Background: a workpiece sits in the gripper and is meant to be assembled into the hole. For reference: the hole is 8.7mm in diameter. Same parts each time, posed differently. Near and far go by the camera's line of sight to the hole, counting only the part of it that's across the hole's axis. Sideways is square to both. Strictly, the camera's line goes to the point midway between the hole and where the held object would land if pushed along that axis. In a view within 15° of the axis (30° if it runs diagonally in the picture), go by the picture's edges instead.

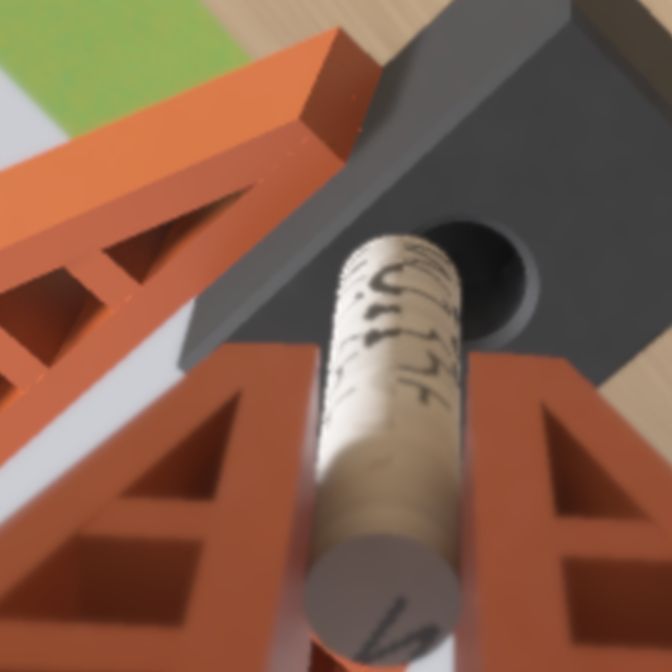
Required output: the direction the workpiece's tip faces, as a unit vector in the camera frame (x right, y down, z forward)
[0.02, -0.47, 0.88]

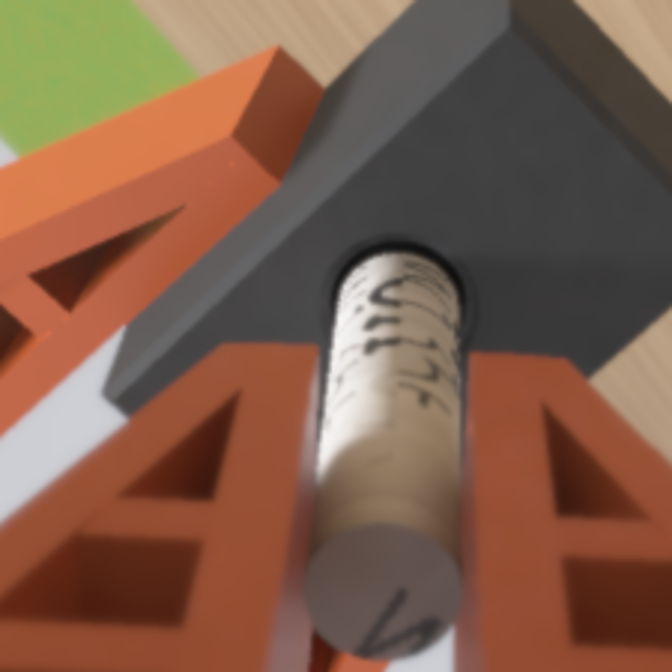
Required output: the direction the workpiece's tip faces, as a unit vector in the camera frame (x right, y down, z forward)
[0.01, -0.43, 0.90]

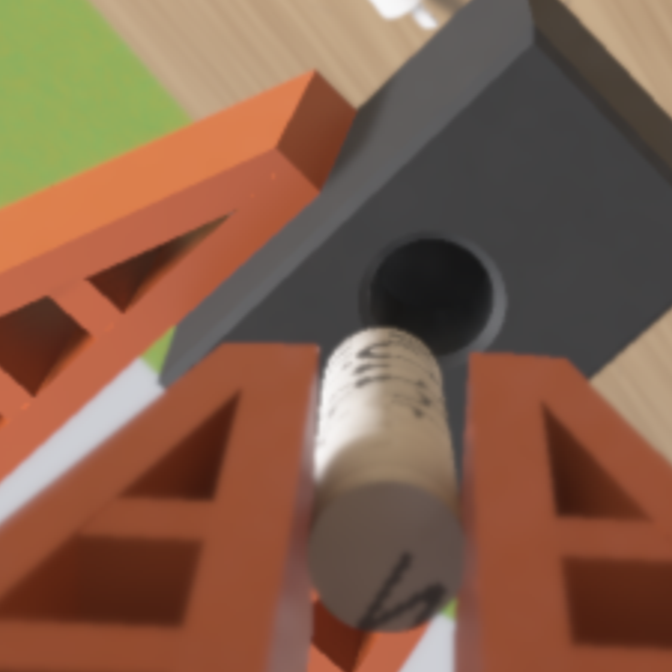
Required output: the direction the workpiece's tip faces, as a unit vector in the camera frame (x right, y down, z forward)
[-0.02, -0.25, 0.97]

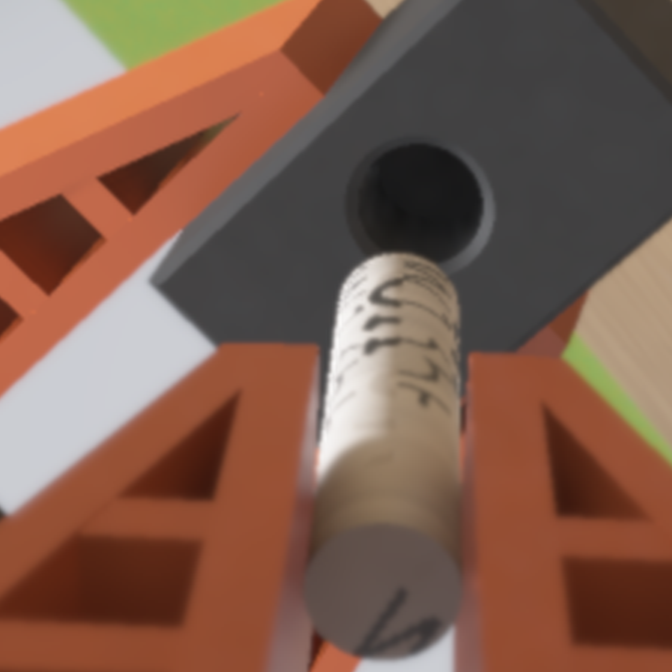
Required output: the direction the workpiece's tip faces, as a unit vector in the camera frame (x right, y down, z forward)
[0.01, -0.43, 0.90]

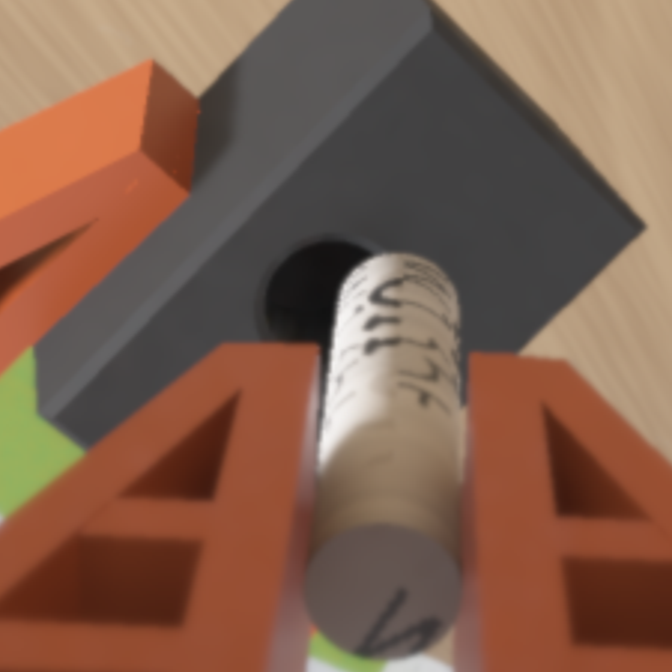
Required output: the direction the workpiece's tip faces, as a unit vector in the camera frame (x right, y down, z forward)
[0.01, -0.43, 0.90]

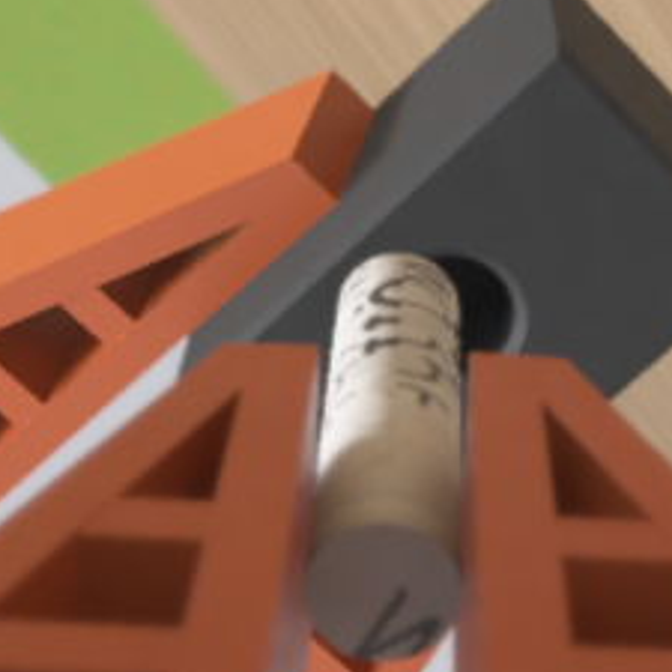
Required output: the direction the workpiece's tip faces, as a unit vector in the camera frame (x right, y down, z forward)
[0.01, -0.43, 0.90]

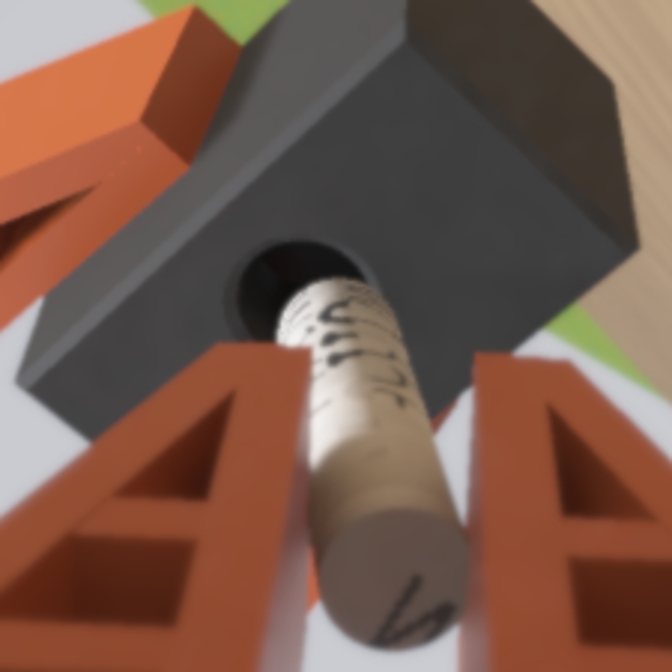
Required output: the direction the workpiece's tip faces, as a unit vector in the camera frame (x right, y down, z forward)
[-0.11, -0.37, 0.92]

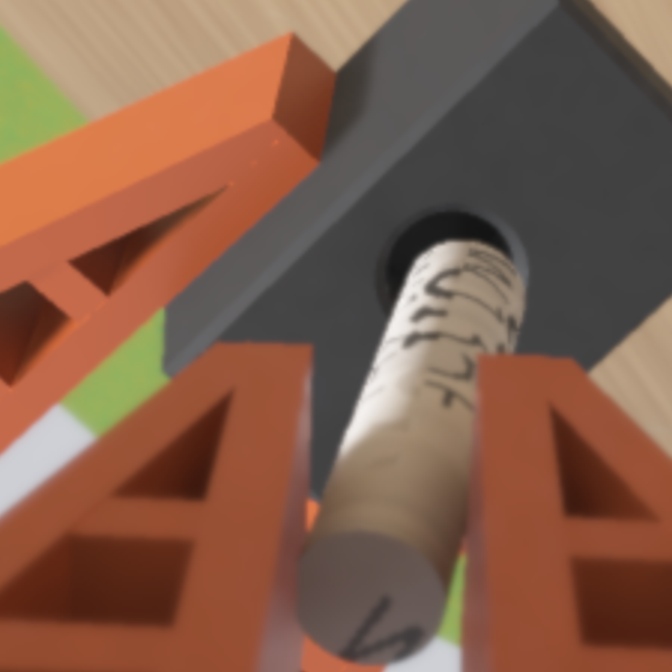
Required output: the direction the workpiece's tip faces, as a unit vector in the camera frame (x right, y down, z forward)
[0.15, -0.46, 0.88]
